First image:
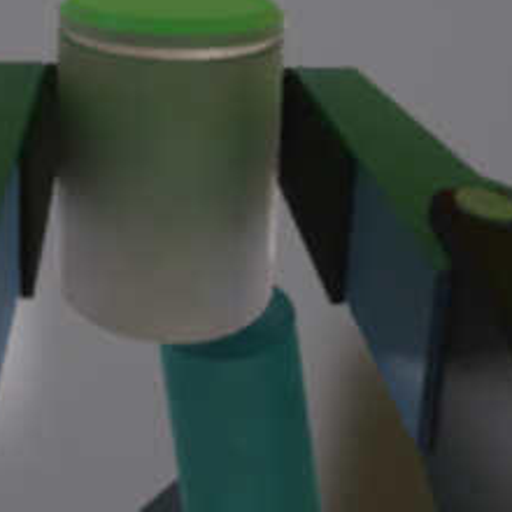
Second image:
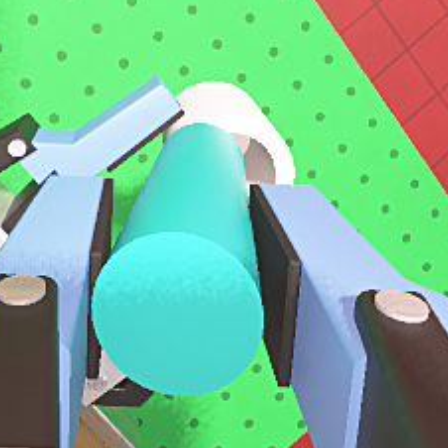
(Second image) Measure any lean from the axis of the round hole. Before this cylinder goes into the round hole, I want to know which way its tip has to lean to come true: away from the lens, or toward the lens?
Toward the lens

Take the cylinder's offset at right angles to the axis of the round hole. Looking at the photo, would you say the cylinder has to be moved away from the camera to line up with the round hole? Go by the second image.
Yes

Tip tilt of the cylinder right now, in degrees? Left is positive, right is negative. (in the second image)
-6°

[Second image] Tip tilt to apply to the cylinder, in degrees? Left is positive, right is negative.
+6°

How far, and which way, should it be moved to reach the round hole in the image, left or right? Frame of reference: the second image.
5.7 mm right

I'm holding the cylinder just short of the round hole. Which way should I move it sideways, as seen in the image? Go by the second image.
Right.

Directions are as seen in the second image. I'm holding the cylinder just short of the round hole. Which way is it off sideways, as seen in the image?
Left.
